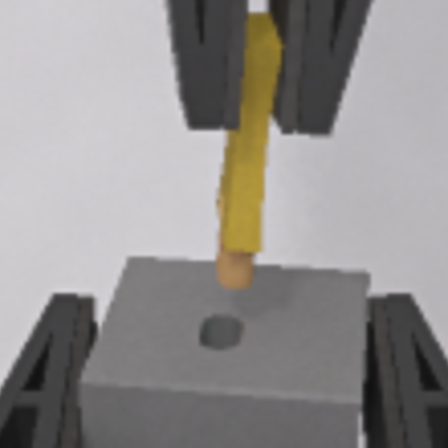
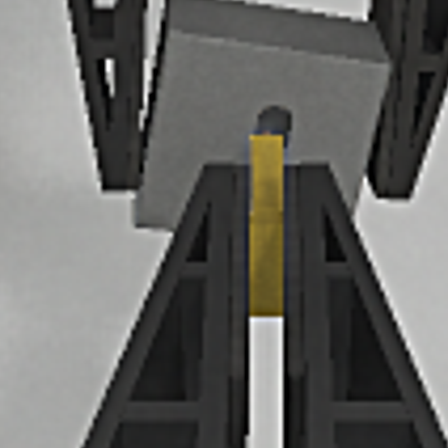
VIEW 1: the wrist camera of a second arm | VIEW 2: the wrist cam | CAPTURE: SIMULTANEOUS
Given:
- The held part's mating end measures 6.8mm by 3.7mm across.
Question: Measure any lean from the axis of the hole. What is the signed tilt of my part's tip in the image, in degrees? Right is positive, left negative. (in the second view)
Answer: 4°

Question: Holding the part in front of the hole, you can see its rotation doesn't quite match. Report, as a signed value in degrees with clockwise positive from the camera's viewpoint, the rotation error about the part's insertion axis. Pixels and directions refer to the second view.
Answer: -11 degrees

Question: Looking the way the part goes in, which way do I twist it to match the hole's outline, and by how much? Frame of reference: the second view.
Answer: Clockwise, 11°

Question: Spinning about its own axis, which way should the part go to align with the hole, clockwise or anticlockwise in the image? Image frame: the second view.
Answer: It should go clockwise.

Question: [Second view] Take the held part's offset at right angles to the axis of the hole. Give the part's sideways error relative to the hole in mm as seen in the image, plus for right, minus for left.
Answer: -1 mm
